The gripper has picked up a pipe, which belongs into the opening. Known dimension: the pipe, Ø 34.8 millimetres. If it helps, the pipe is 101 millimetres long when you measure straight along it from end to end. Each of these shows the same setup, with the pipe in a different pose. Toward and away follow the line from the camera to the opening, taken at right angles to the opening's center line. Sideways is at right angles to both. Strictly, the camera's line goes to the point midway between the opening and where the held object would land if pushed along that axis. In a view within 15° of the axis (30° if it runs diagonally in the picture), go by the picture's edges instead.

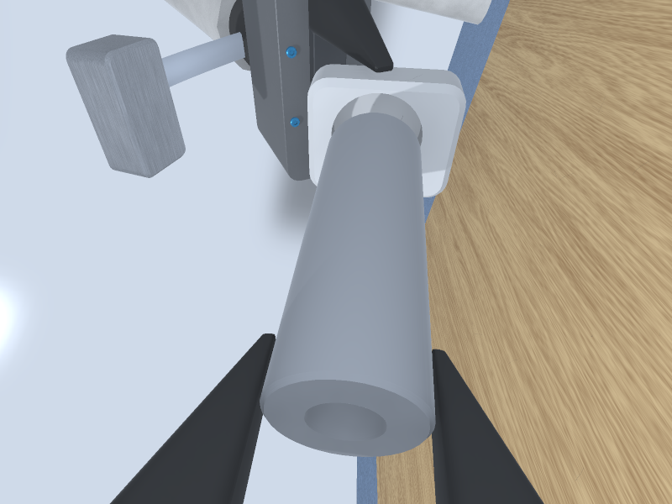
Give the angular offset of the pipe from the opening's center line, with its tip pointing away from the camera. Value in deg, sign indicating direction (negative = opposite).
0
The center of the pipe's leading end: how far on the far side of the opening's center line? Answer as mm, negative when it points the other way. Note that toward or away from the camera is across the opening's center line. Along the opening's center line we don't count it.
2.2

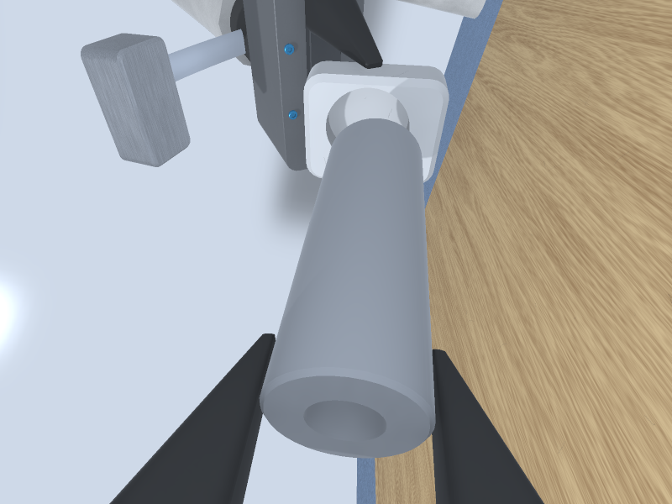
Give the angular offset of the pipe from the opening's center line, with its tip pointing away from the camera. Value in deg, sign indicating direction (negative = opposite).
2
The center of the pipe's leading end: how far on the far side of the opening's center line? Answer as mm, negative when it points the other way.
0.0

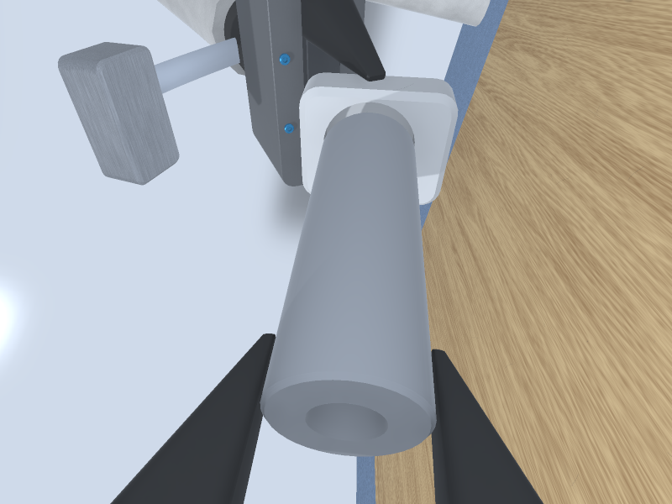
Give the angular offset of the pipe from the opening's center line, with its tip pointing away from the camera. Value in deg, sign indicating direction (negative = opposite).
0
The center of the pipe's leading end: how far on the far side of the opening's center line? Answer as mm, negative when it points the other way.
0.0

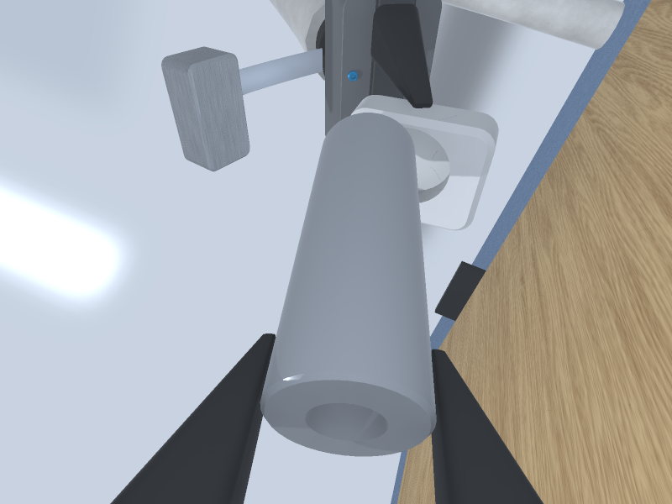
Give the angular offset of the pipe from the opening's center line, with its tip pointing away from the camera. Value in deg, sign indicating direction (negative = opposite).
5
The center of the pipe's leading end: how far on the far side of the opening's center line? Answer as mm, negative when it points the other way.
-6.6

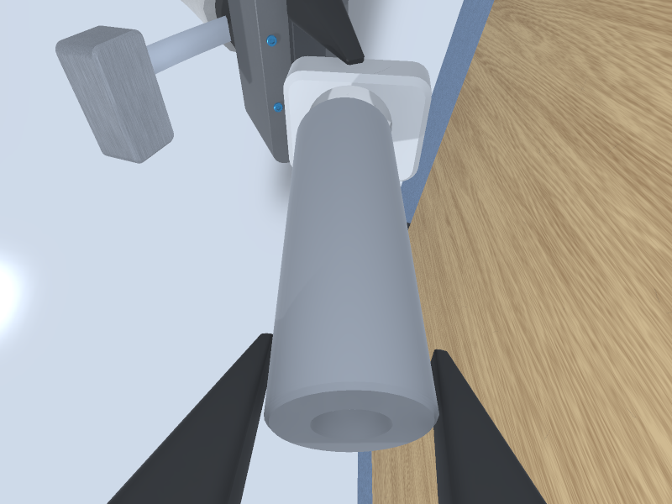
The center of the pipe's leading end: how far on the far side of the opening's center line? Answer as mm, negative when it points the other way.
-6.7

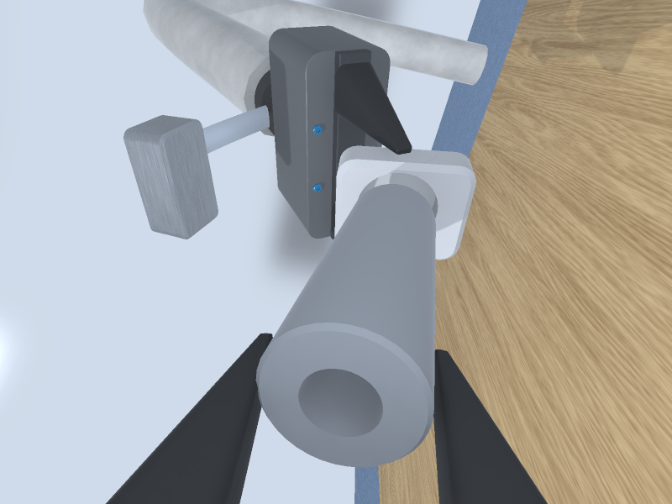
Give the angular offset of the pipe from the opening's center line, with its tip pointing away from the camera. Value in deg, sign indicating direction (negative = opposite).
15
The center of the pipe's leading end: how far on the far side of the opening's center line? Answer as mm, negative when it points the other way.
-1.5

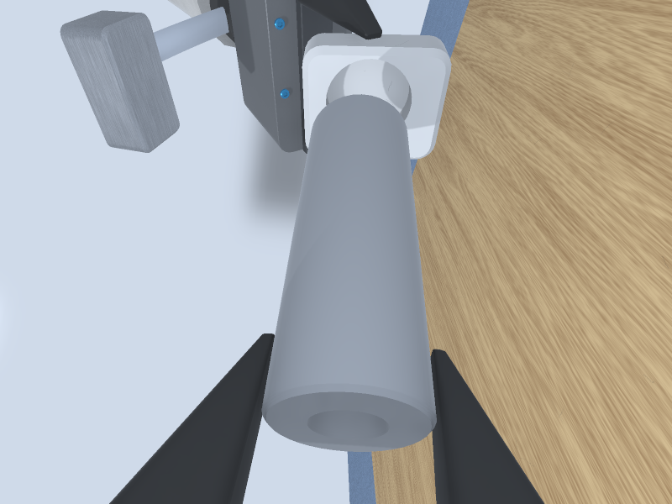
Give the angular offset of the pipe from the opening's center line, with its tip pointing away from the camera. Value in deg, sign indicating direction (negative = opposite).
-2
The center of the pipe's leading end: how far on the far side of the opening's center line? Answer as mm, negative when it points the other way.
-0.7

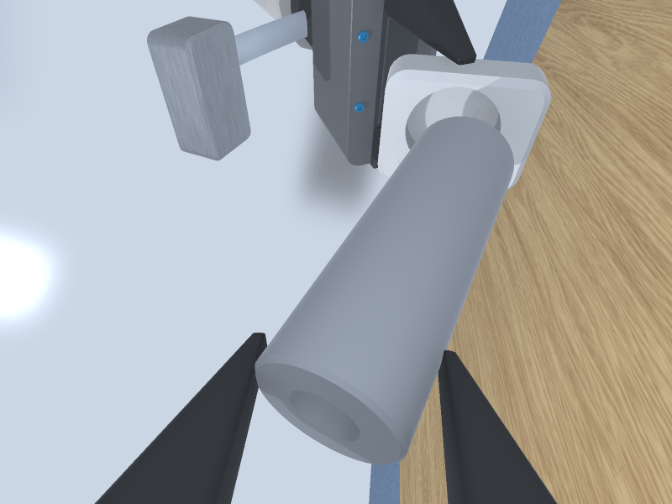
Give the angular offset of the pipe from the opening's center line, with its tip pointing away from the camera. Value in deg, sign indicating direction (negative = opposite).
6
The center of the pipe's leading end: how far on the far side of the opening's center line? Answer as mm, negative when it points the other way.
1.6
